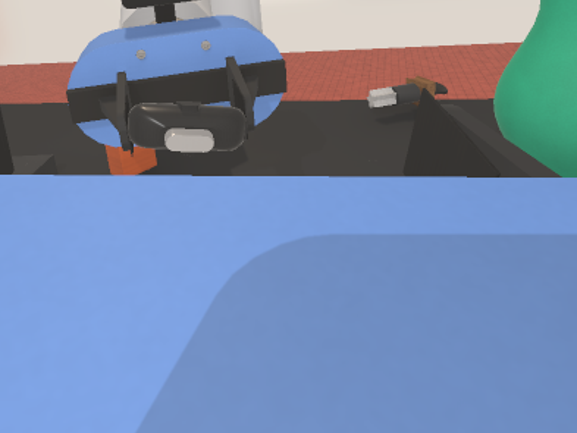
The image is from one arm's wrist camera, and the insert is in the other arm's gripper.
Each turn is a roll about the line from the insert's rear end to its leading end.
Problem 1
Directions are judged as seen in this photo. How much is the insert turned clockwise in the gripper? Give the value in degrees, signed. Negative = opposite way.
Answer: 10.9
